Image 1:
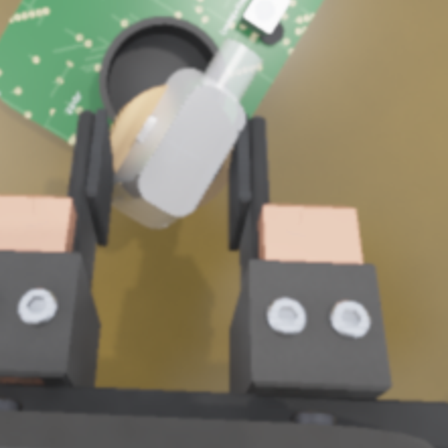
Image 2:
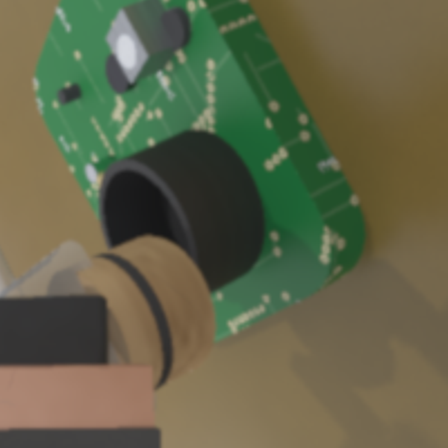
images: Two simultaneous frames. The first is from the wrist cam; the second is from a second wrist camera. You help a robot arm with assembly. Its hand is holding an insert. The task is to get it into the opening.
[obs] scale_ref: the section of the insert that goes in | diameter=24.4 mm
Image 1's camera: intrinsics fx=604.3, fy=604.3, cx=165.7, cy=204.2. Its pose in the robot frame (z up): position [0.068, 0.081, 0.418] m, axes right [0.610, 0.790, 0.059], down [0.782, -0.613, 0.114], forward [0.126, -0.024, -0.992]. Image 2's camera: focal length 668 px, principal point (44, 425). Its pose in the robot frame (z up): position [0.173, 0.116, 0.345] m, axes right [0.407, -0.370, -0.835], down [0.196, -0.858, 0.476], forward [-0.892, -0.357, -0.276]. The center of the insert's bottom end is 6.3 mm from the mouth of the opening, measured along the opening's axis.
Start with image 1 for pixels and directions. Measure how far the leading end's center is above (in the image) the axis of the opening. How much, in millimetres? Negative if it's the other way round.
-14.8

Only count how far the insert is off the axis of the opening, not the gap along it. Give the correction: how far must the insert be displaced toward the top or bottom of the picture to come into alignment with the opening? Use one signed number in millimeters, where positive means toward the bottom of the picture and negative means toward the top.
-14.8 mm

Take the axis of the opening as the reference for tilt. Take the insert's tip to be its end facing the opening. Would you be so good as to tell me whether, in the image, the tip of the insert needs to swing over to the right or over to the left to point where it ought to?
It needs to swing 5° over to the right.

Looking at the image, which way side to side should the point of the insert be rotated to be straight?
Right
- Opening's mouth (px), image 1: (163, 82)
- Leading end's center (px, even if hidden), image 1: (162, 148)
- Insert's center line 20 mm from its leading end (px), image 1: (177, 149)
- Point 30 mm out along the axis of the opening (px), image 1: (173, 68)
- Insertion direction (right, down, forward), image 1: [-0.06, -0.11, 0.99]
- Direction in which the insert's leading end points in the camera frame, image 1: [-0.14, -0.10, 0.98]
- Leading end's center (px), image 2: (168, 303)
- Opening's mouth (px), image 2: (144, 239)
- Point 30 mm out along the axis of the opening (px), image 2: (7, 308)
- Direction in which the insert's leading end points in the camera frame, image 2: [0.84, -0.42, 0.34]
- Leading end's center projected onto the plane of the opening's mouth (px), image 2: (196, 288)
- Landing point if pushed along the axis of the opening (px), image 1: (161, 147)
